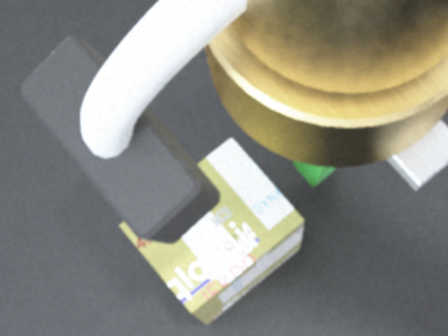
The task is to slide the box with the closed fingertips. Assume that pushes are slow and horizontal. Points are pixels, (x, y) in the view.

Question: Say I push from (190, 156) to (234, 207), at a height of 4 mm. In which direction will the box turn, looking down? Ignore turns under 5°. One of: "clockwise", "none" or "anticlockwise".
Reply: clockwise
